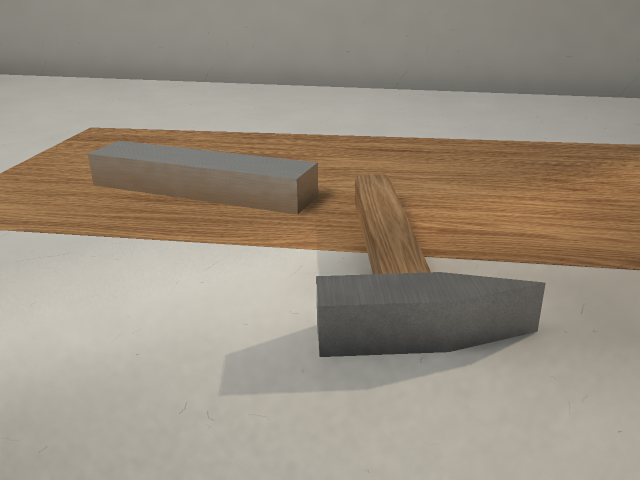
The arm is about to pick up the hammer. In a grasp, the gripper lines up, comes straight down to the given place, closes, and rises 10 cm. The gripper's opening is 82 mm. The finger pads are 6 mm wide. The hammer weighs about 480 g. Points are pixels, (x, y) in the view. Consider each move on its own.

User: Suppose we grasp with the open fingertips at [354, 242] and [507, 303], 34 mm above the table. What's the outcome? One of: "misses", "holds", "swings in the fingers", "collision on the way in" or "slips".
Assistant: misses

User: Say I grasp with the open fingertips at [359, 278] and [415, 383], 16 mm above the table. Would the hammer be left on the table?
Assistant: No.
